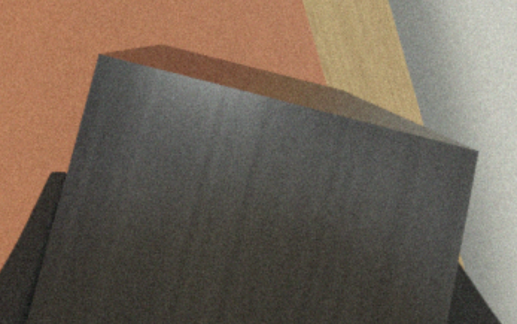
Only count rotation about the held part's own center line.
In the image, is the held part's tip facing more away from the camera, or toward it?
Away
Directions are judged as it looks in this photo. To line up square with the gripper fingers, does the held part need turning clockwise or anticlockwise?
Anticlockwise
